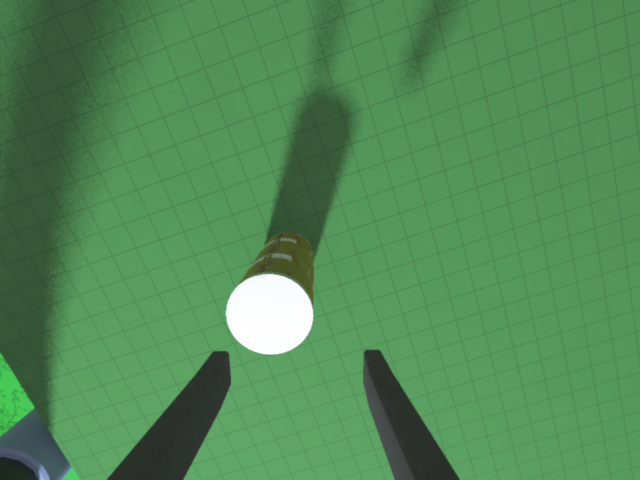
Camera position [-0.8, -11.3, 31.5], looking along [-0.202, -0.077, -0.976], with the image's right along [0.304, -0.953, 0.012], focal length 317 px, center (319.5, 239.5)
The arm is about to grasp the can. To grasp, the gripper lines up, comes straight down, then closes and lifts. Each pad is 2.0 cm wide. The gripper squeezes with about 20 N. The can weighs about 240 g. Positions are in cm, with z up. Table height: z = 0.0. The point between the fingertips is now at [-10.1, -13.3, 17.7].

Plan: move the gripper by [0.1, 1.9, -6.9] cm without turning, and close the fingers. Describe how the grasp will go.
It's held firmly, and lifts cleanly.

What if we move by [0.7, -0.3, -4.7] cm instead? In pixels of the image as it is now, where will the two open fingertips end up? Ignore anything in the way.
[257, 315] and [360, 314]

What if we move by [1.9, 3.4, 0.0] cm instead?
[168, 315] and [307, 314]

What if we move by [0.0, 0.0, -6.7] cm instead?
[255, 309] and [349, 309]

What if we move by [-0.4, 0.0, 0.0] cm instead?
[227, 376] and [360, 375]

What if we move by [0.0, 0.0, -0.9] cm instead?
[234, 358] and [360, 357]

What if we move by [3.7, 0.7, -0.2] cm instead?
[236, 295] and [374, 294]

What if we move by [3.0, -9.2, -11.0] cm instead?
[382, 286] and [460, 285]
